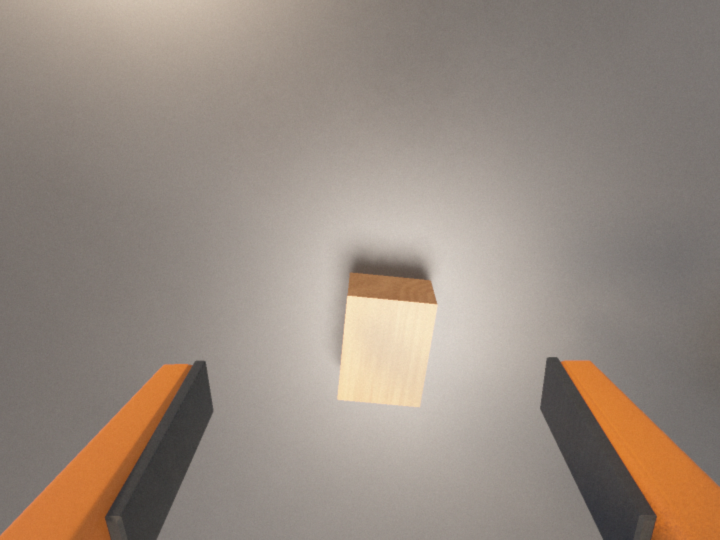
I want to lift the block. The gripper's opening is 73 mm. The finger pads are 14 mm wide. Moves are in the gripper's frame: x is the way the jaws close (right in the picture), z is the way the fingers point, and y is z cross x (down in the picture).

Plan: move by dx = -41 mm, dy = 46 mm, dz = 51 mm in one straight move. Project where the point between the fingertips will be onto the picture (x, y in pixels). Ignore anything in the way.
[256, 410]

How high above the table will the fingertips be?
60 mm

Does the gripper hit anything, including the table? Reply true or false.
false

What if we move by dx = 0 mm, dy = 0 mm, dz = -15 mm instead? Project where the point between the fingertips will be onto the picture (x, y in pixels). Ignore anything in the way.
[375, 429]

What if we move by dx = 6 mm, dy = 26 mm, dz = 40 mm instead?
[393, 377]

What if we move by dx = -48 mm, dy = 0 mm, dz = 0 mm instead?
[157, 386]

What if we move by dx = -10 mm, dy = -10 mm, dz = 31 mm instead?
[336, 285]

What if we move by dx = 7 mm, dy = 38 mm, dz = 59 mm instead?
[394, 376]

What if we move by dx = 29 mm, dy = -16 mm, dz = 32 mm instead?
[484, 262]
